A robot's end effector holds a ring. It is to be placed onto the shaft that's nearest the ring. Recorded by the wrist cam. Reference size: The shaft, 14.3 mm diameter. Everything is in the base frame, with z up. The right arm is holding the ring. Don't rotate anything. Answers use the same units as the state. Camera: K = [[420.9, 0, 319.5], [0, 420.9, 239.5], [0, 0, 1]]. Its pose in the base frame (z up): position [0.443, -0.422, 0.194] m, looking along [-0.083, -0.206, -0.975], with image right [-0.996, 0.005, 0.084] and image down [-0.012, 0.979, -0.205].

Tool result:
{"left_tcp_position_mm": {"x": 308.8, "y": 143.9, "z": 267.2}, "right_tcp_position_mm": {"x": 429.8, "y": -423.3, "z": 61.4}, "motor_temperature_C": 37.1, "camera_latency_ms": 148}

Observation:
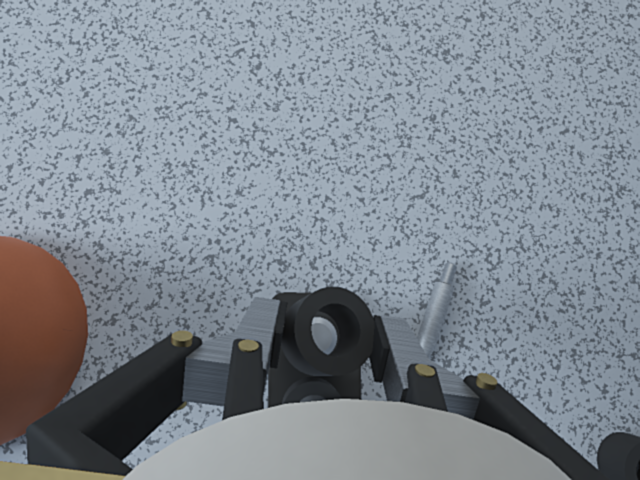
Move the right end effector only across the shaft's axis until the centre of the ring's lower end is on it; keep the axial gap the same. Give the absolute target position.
{"x": 428.7, "y": -422.1, "z": 61.4}

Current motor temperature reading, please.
37.1 C

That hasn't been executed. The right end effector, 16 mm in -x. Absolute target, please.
{"x": 413.8, "y": -423.3, "z": 61.4}
